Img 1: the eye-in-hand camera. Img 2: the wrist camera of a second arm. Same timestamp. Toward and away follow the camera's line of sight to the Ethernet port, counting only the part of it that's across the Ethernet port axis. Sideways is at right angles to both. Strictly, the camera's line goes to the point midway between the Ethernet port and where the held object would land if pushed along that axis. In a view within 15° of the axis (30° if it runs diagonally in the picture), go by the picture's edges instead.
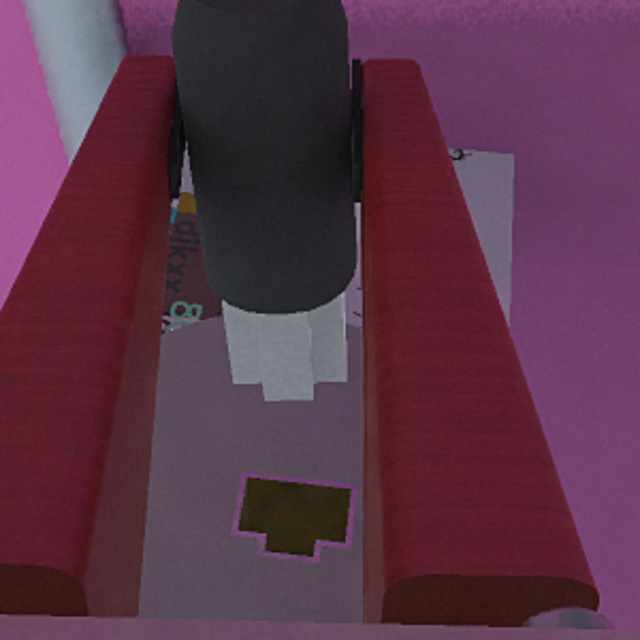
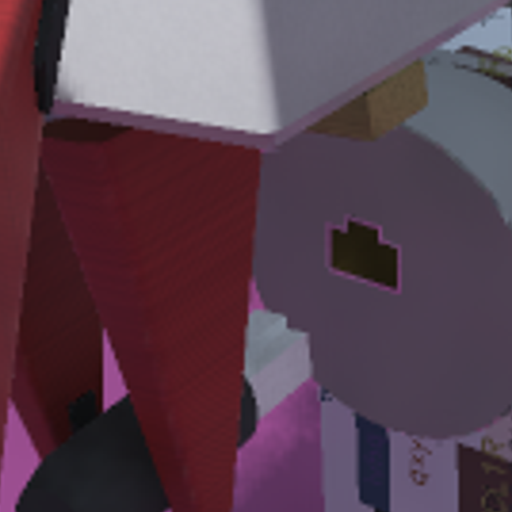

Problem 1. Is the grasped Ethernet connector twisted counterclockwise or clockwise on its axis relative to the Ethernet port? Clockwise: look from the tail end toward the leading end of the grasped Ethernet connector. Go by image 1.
counterclockwise

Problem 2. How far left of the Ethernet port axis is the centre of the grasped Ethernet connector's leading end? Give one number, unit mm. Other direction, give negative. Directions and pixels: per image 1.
+1

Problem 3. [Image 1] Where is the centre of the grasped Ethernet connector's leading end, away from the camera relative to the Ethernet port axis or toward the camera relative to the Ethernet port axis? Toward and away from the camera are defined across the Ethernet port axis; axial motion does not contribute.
away

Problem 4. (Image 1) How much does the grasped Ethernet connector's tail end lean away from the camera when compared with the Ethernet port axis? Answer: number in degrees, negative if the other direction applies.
0

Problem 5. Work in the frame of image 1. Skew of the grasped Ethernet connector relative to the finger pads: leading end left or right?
right

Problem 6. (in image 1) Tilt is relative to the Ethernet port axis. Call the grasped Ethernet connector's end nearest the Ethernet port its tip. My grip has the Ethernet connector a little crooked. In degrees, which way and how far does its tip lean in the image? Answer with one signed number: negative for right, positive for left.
-4°
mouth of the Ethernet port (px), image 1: (295, 509)
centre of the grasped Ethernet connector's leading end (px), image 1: (290, 358)
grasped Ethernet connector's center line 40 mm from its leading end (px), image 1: (262, 64)
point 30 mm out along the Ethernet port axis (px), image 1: (296, 340)
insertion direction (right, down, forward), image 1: [0.00, 0.73, 0.68]
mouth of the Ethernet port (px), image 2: (363, 258)
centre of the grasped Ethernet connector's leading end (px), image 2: (276, 346)
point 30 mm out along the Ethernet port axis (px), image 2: (240, 347)
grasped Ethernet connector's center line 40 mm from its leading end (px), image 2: (101, 488)
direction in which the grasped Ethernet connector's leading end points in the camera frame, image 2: [0.54, -0.34, 0.77]
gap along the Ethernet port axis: 23 mm
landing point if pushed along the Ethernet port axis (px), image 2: (369, 277)
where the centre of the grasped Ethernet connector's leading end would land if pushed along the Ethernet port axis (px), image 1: (290, 486)

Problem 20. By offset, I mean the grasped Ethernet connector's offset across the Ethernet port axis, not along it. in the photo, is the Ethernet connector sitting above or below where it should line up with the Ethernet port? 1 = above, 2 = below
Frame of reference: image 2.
2

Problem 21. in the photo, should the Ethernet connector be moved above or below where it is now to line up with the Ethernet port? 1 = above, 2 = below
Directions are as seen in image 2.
1
